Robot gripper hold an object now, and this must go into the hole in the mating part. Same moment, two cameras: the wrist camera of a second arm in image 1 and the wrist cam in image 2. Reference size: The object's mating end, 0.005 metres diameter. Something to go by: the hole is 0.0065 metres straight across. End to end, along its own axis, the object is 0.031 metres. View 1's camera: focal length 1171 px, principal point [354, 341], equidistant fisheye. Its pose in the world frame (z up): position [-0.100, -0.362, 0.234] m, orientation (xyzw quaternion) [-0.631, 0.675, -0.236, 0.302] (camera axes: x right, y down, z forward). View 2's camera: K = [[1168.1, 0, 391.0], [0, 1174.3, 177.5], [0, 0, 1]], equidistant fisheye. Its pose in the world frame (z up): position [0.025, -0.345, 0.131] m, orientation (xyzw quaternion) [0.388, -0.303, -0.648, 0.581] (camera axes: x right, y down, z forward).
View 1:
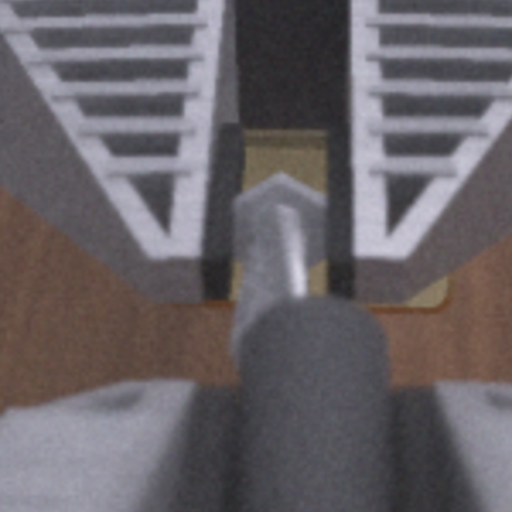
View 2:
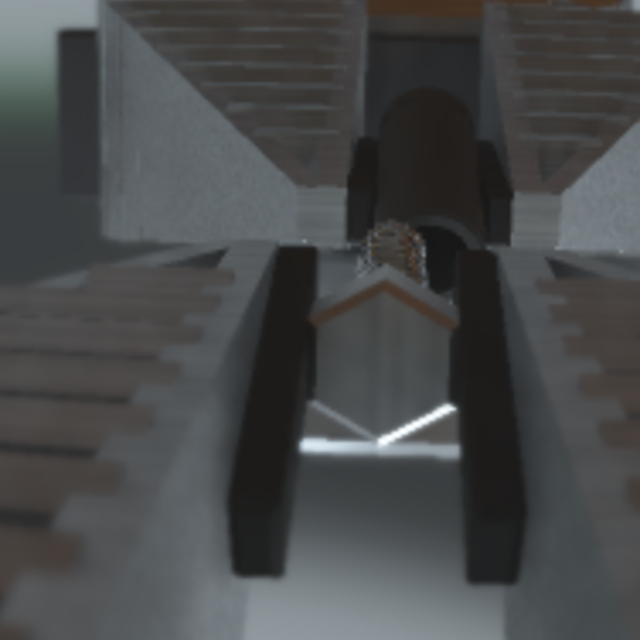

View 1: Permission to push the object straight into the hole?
Not yet. Swing the object's tail end 21.6° to the near side, pivoting on its leading end. Shift the object 0.28 cm right and 0.15 cm to the near side. Then push it straight in.
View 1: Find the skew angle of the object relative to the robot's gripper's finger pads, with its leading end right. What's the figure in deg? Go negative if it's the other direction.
0.6
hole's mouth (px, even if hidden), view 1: [315, 346]
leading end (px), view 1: [269, 352]
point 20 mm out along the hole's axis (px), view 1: [317, 161]
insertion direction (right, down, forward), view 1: [0.02, 0.68, -0.73]
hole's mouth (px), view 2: [429, 260]
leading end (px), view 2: [392, 251]
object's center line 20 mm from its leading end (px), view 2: [387, 314]
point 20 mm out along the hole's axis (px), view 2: [432, 430]
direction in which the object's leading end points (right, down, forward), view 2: [0.02, -0.13, 0.99]
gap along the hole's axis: 0.10 cm
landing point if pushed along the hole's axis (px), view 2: [393, 244]
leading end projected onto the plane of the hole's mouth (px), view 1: [268, 362]
